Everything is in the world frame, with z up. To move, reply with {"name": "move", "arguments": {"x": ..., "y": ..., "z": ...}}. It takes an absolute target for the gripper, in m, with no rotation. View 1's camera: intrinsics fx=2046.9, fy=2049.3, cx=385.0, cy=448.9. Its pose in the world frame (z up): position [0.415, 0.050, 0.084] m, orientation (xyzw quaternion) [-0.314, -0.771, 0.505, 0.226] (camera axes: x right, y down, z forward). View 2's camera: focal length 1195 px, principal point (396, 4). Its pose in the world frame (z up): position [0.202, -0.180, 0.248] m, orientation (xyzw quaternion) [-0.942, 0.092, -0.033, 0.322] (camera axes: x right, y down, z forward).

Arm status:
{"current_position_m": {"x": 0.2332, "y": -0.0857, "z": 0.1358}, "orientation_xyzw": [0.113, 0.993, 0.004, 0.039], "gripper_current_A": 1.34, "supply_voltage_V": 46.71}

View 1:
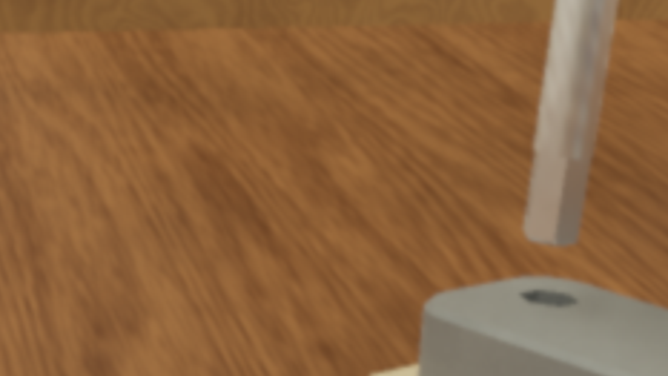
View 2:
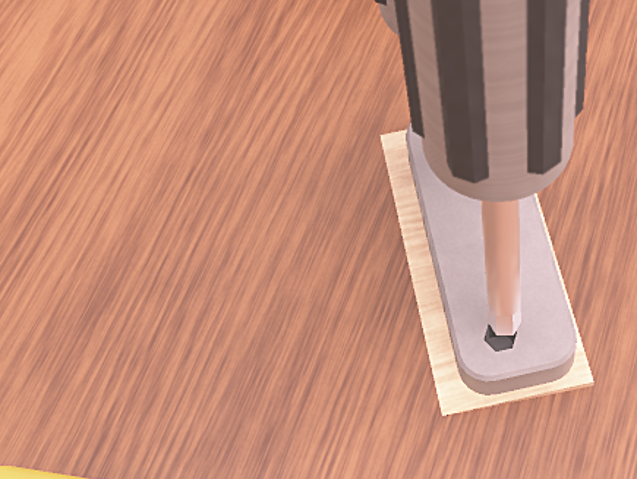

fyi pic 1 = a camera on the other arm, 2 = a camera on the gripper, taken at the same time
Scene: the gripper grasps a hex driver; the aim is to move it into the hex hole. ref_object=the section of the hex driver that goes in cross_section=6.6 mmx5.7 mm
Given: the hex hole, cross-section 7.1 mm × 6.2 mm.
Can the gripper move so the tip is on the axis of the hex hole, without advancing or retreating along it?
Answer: {"name": "move", "arguments": {"x": 0.2323, "y": -0.0855, "z": 0.1357}}
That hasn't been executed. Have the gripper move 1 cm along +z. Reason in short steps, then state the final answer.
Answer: Now at {"x": 0.2332, "y": -0.0857, "z": 0.1358}
Move by {"x": 0.0000, "y": 0.0000, "z": 0.0100}
x: 0.2332 + 0.0000 = 0.2332
y: -0.0857 + 0.0000 = -0.0857
z: 0.1358 + 0.0100 = 0.1458
Answer: {"name": "move", "arguments": {"x": 0.2332, "y": -0.0857, "z": 0.1458}}
